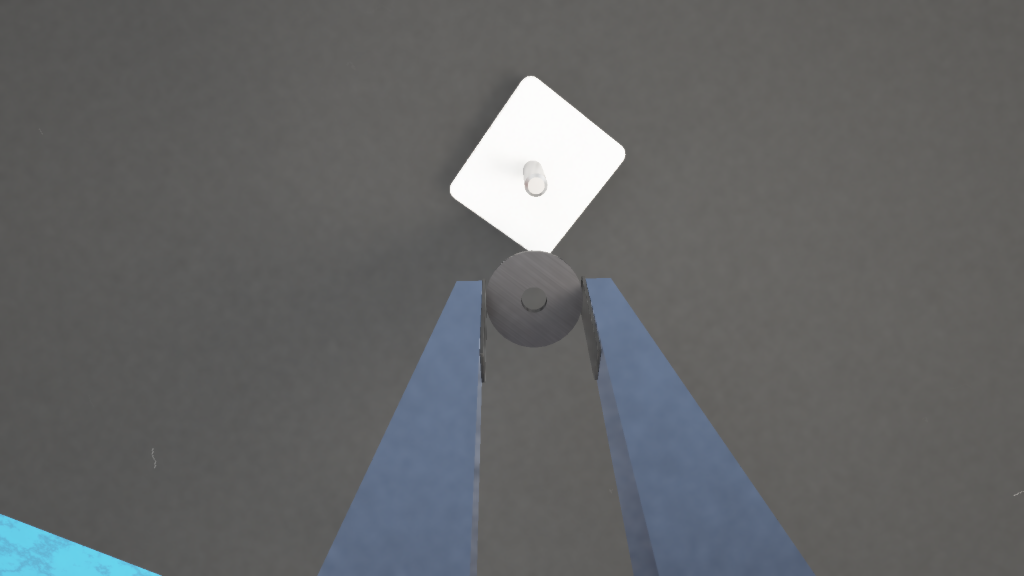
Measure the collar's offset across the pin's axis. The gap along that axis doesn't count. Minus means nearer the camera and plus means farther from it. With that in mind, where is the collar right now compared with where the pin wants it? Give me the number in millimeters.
+30.5 mm
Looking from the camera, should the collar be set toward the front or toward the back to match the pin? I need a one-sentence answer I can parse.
It should be set toward the front.
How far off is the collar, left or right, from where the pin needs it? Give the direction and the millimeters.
4.6 mm left
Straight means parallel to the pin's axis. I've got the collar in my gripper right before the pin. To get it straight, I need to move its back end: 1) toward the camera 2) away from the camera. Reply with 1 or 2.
2
